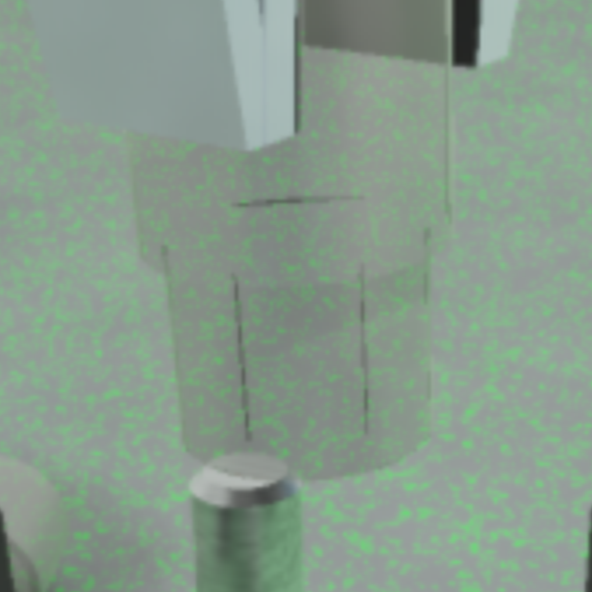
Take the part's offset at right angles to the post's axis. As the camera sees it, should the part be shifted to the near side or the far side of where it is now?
the far side

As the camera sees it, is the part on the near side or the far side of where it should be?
the near side

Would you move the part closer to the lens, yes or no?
No

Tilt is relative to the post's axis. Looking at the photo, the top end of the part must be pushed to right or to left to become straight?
right

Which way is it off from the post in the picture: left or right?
Right

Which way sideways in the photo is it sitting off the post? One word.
right
